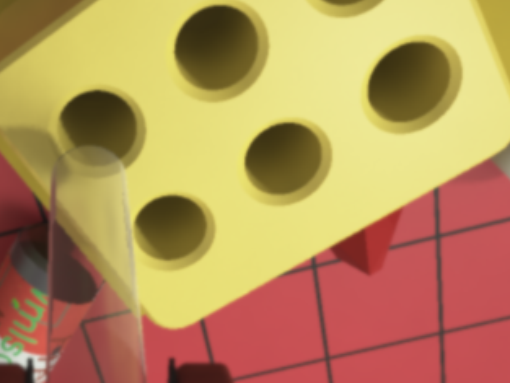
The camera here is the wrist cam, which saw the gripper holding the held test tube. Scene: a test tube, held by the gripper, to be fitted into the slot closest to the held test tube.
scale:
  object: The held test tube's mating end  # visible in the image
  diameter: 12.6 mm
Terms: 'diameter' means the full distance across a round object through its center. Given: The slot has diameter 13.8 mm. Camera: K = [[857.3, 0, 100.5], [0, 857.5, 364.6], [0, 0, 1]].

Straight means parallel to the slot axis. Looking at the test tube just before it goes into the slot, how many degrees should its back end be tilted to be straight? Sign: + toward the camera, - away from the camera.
+5°

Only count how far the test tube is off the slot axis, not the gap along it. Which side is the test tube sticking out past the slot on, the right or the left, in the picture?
left

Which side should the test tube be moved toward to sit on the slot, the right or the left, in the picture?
right

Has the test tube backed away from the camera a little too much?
Yes

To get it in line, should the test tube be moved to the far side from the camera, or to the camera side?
To the camera side, 4.9 mm.

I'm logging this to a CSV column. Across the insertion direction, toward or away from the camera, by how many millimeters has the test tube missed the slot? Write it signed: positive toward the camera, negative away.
-4.9
